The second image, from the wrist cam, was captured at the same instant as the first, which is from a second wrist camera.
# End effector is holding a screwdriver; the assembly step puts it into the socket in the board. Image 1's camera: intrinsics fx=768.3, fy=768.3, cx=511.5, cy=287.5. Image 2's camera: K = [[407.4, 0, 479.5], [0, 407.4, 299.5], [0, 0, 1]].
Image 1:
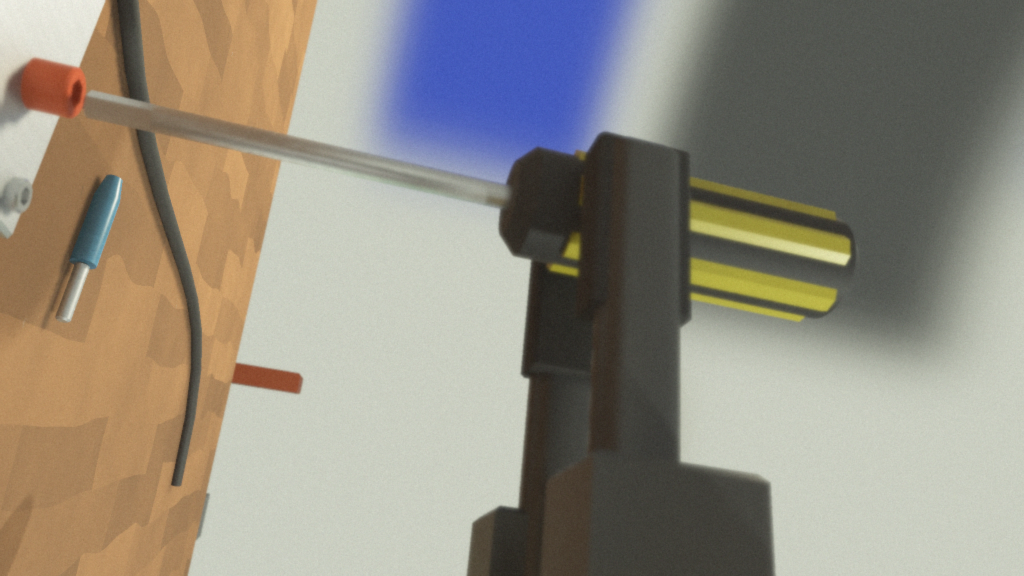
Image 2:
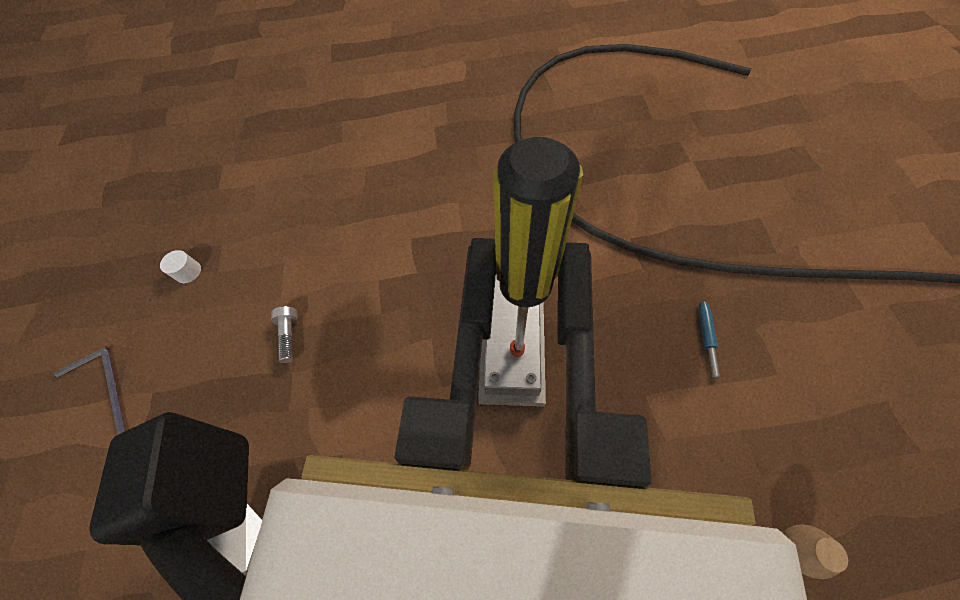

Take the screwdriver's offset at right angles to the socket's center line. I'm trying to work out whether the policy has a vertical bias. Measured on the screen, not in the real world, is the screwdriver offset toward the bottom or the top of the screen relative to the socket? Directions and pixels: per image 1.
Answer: Bottom
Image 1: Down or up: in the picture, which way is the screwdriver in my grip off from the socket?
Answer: down
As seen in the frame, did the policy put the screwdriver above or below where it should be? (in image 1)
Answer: Below
